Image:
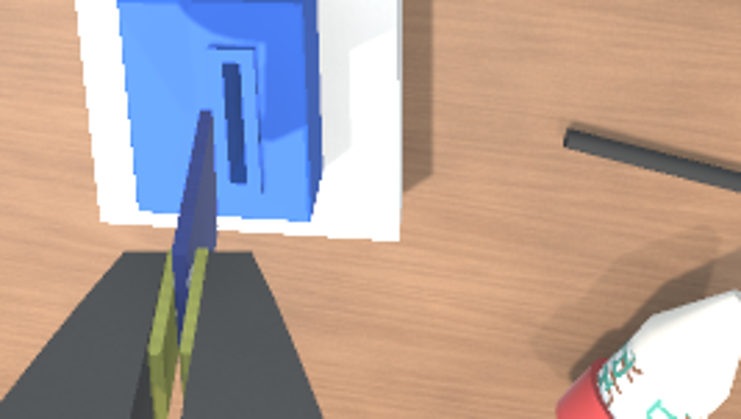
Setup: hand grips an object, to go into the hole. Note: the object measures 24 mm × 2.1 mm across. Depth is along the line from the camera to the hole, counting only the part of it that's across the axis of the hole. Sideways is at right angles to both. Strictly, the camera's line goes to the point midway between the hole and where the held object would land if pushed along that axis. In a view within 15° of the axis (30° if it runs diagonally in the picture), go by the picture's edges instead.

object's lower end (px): (209, 169)
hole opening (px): (234, 124)
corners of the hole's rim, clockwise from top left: (221, 62), (240, 63), (247, 184), (229, 183)
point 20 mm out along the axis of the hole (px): (207, 187)
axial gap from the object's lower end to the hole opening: 1.70 cm
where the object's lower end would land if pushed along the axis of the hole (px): (232, 118)

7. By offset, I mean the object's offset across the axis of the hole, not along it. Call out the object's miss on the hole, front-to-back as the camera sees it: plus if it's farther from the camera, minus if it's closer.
-1.1 mm

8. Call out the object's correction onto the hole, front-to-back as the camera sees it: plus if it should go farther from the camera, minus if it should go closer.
+1.1 mm

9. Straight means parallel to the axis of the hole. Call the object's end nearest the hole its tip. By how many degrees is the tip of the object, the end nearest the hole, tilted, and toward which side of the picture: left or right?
10° to the left

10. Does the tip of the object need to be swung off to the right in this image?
Yes.

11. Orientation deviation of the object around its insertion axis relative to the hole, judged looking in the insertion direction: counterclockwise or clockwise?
clockwise

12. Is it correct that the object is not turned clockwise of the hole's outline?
No
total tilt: 10°
